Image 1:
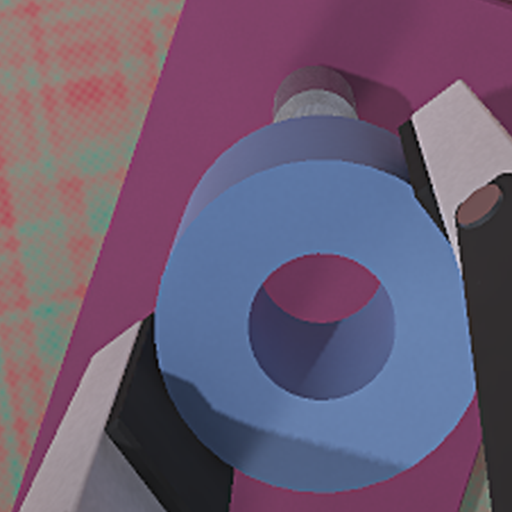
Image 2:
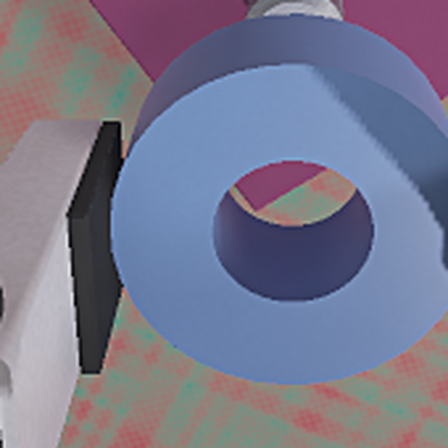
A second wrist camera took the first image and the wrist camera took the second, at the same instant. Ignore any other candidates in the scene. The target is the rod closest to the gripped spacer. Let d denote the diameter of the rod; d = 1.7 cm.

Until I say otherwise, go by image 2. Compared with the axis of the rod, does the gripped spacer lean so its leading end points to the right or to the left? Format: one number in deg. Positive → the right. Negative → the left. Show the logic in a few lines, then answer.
Leading end at (292, 163)
10 mm back along its center line: (292, 206)
If it were straight, that would be at (289, 206)
The difference has a component of 2.9 px to the right
At about 8.78 px/mm, that's 2.9 / 8.78 = 0.3 mm
Its back end leans asin(0.3 / 10) = 2° that way, so its leading end points to the left
So: -2
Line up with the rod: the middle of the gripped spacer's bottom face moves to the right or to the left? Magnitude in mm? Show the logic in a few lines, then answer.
Leading end at (292, 163), rod at (293, 39)
Gap along the axis ≈ 42.4 mm
Pushed straight on, it lands at (298, 36)
Its miss has a component of 5.0 px to the right
Scale that way ≈ 6.04 px/mm
Offset = 5.0 / 6.04 = 0.8 mm
So: 0.8 mm left
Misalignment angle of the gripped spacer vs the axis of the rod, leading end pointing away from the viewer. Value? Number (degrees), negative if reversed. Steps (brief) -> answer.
If it were straight, the gripped spacer would be seen about 29° from end-on
It's seen about 29° from end-on
Its back end leans 29 - 29 = 0°
So: 0
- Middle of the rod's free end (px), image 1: (316, 138)
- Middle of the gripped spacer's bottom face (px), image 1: (321, 258)
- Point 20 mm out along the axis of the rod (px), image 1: (319, 183)
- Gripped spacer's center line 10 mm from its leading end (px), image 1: (321, 301)
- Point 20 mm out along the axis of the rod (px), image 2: (290, 90)
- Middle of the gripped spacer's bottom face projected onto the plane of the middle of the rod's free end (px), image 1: (314, 143)
